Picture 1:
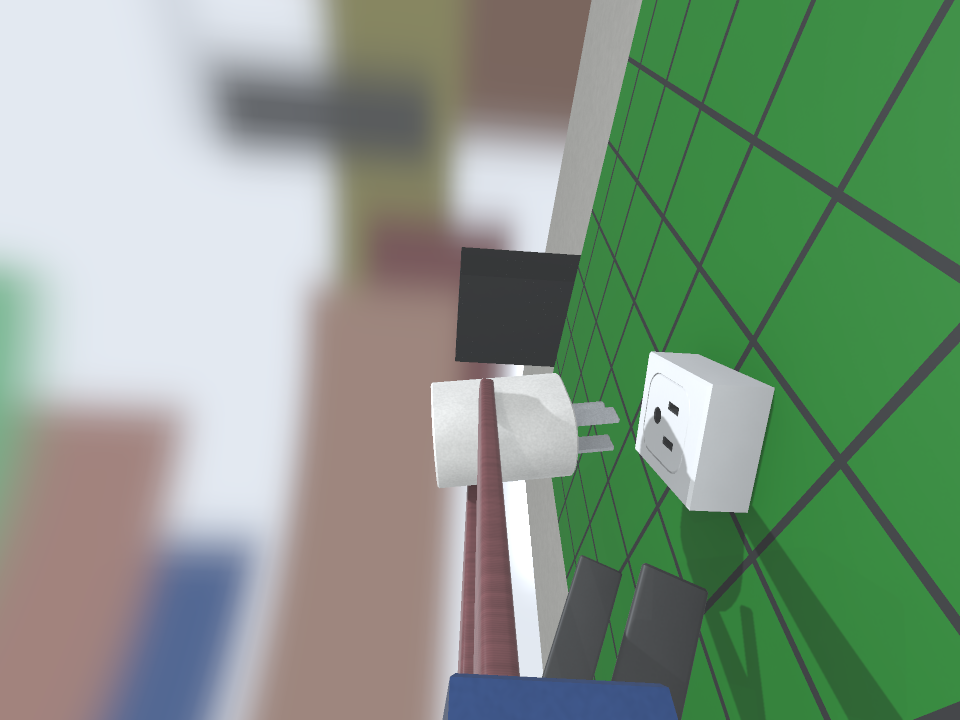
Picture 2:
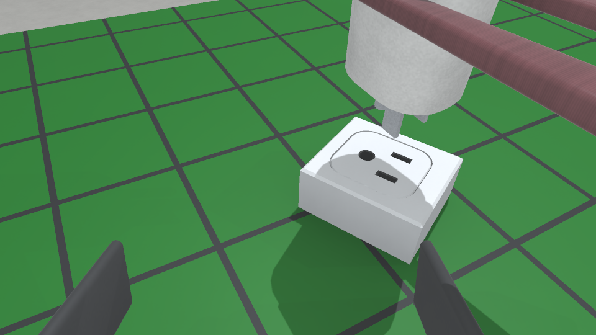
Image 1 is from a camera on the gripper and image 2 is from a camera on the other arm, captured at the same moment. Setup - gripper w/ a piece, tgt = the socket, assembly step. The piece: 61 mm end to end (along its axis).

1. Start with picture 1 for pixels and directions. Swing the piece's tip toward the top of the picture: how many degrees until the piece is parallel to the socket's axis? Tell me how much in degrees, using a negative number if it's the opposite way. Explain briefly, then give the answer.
Tip at [609, 418]
50 mm back along its center line: [466, 431]
If it were straight, that would be at [466, 411]
The difference has a component of 19.4 px toward the bottom of the picture
At about 2.94 px/mm, that's 19.4 / 2.94 = 6.6 mm
Its tail end leans asin(6.6 / 50) = 8° that way, so its tip points toward the top of the picture
=> -8
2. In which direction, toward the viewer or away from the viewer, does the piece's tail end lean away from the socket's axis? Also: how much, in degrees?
0°
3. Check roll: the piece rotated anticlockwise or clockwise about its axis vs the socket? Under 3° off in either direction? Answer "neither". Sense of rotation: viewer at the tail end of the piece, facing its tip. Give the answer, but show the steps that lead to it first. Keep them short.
Across its tip, its midline runs from [606, 433] to [611, 403]
Matched to the socket, that would run from [608, 437] to [609, 399]
So it's rolled about 21° clockwise
=> clockwise
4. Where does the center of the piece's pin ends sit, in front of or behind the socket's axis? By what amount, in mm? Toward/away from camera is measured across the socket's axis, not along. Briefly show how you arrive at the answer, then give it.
Picture 1: tip at [609, 418], socket at [664, 420]
Picture 2: tip at [393, 116], socket at [381, 161]
Let g be the gap along the axis, d the offset away from picture 1's camera, and s the offset downward in picture 1
s ≈ 0.2 mm
In picture 1 it looks 18.0 mm out along the axis: 0.91 g + 0.42 d = 18.0
In picture 2 it looks 0.8 mm across the axis (right is positive): -1.0 d + 0.02 s = 0.8
Solving: g = 20.1 mm, d = -0.8 mm
=> in front, 0.8 mm
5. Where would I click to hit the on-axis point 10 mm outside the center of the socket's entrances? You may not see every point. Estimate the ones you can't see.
[636, 419]
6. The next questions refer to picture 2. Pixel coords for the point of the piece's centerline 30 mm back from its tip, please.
[412, 36]
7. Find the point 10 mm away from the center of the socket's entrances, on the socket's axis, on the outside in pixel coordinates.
[385, 139]
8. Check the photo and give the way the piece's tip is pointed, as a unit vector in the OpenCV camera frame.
[-0.01, 0.65, 0.76]
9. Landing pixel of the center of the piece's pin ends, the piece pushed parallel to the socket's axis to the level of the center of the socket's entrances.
[383, 162]
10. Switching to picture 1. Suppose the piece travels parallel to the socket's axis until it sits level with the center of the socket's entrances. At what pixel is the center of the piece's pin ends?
[665, 421]
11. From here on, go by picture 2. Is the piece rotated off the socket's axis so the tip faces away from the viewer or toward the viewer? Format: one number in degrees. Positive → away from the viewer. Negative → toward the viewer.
8
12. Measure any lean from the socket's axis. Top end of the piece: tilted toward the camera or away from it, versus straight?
Toward
